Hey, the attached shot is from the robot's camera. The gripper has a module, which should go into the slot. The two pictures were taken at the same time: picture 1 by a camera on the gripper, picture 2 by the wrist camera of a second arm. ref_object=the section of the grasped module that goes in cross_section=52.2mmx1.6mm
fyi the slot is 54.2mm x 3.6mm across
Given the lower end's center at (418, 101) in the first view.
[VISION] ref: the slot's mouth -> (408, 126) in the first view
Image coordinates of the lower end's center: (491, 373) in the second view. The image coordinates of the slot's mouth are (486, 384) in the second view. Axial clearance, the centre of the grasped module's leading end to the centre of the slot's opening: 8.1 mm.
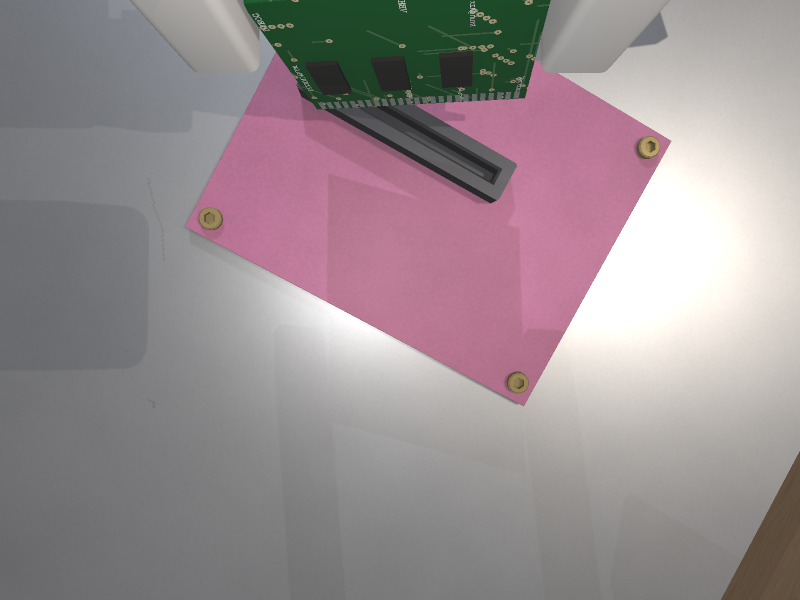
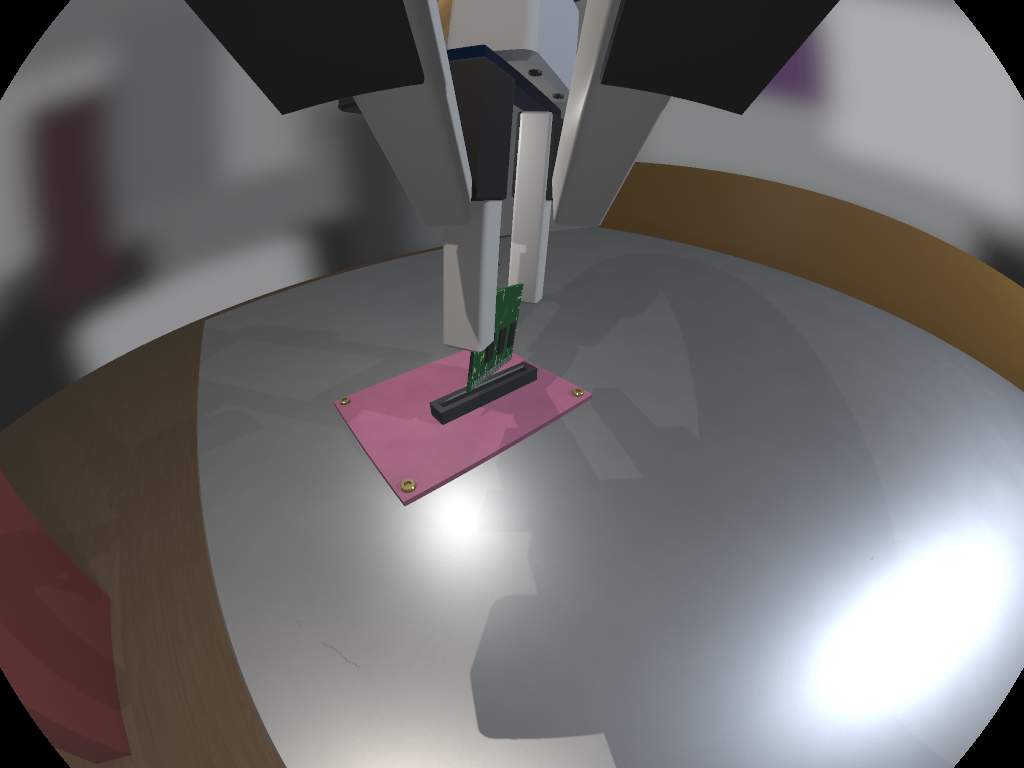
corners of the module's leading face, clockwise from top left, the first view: (319, 103), (522, 92), (522, 98), (319, 109)
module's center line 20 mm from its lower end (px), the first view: (408, 58)
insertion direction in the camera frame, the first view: [-0.05, -0.07, 1.00]
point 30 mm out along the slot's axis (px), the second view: (483, 330)
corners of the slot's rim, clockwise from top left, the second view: (439, 403), (523, 365), (528, 368), (443, 406)
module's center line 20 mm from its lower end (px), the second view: (497, 334)
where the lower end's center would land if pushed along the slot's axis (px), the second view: (492, 387)
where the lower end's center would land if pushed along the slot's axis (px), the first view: (415, 111)
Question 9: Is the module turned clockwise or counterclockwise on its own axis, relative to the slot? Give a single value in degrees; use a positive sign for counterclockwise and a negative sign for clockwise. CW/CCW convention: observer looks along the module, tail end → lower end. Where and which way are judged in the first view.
28.3
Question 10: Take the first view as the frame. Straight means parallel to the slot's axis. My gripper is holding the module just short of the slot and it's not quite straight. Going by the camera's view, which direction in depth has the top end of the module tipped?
Away from the camera
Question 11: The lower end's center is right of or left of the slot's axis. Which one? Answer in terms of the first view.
right
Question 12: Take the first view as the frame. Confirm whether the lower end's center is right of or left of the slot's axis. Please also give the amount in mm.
0.8 mm right
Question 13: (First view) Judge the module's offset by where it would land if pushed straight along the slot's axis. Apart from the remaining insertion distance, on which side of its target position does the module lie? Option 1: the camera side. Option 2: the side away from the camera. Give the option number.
2
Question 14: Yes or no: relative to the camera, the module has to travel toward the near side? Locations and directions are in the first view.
Yes
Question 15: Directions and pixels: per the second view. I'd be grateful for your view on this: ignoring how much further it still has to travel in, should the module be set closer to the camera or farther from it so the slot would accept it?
farther
